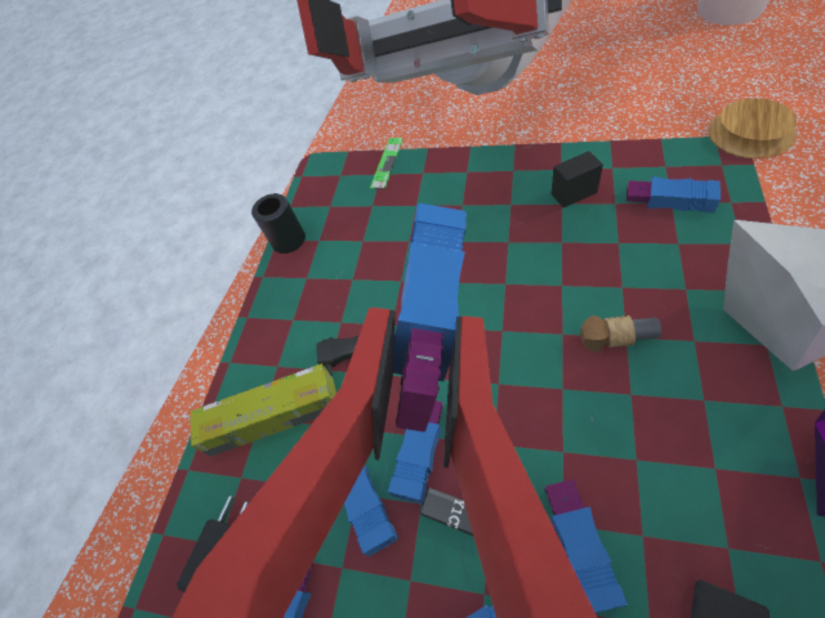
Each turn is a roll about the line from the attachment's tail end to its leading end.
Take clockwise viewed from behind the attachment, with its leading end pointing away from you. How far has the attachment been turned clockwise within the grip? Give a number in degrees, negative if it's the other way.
6
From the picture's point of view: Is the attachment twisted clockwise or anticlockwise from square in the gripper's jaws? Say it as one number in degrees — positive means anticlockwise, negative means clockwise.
-6
